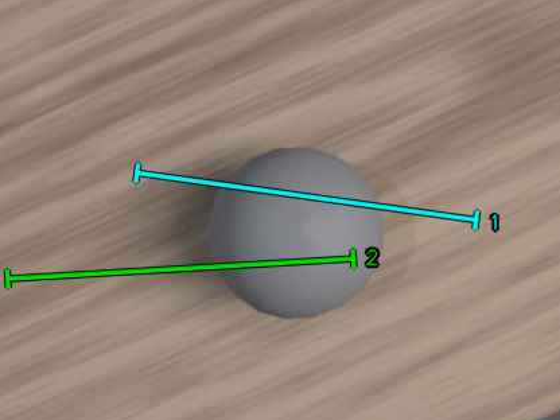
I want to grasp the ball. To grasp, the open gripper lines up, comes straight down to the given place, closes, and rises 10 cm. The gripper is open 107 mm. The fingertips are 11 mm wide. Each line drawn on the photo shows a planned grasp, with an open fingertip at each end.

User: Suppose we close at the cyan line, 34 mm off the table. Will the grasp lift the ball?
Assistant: Yes
